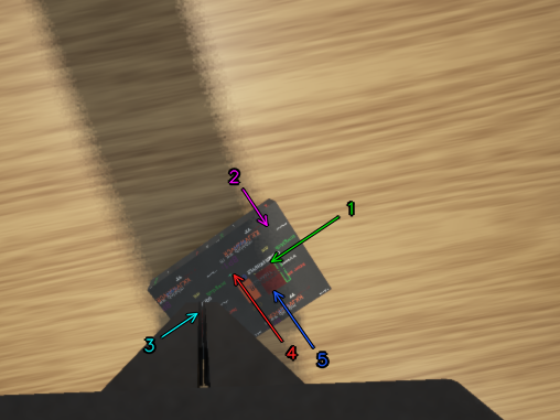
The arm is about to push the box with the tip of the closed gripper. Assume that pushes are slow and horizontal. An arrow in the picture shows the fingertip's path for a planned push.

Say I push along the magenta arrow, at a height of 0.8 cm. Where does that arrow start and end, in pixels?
From (243, 189) to (266, 225)

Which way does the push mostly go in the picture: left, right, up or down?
down

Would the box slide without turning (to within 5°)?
No.
